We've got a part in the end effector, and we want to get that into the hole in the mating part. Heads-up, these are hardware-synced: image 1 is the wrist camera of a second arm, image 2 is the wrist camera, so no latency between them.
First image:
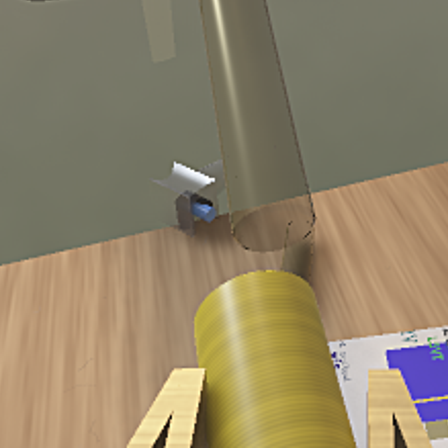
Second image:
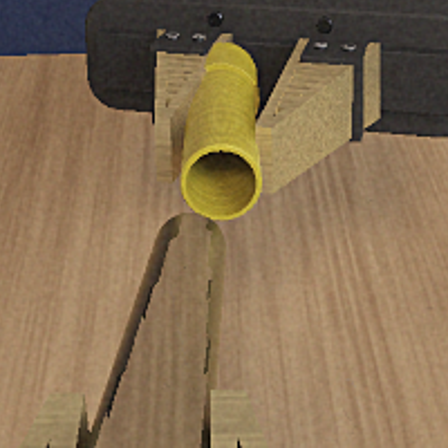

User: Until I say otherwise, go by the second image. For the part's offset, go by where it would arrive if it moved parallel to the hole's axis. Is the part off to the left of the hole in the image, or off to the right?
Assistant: It's off to the left.
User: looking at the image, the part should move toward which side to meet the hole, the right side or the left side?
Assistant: the right side
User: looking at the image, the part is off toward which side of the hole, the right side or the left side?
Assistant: the left side
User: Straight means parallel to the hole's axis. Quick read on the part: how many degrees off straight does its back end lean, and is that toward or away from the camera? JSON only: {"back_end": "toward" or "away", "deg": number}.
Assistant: {"back_end": "toward", "deg": 14}
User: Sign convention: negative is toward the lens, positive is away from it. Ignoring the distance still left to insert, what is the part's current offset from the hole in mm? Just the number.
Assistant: 5
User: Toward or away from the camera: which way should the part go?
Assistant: Toward the camera
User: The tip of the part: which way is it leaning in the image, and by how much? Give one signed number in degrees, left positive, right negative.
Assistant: -2°
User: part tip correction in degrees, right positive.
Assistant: -2
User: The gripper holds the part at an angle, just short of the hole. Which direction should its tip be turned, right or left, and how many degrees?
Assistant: Left, 2 degrees
